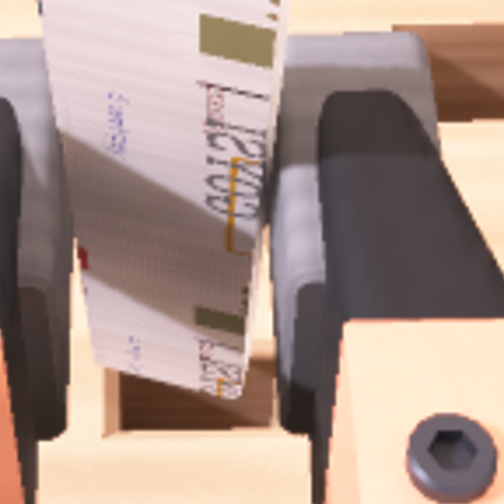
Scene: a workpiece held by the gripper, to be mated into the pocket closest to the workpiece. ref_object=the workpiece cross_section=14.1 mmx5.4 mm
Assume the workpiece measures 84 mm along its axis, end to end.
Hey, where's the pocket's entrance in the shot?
(198, 388)
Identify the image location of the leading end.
(173, 358)
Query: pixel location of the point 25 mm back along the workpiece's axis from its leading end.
(171, 272)
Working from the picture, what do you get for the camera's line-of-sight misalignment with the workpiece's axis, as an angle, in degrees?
16
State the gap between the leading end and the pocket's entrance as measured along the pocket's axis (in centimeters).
1.01
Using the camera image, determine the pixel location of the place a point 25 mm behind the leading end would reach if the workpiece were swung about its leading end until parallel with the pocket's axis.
(171, 226)
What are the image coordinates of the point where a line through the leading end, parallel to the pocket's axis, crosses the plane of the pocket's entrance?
(174, 403)
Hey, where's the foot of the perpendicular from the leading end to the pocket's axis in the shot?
(199, 342)
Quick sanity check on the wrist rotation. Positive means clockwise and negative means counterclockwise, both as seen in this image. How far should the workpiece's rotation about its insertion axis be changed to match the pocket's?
-15°
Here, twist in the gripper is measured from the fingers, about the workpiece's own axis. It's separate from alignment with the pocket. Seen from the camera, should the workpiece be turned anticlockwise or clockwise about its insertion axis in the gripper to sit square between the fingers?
Anticlockwise
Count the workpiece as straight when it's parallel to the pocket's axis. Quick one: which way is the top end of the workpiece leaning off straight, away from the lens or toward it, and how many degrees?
Toward the lens, 10°
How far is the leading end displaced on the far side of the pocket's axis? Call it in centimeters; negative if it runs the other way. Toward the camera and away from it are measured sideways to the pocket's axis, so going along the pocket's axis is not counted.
-0.16
